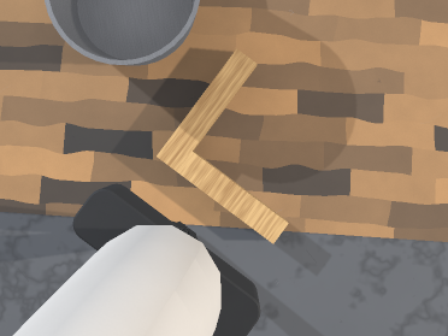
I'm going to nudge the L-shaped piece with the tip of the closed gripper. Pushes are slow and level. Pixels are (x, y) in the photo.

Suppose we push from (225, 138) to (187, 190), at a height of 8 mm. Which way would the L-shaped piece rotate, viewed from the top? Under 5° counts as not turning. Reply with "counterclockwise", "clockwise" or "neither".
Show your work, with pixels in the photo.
In the photo, it goes mostly down.
The center of mass is at (219, 150).
The push's line passes through the center of mass.
Pushing down, through the center of mass, slides it with almost no turn.
Answer: neither
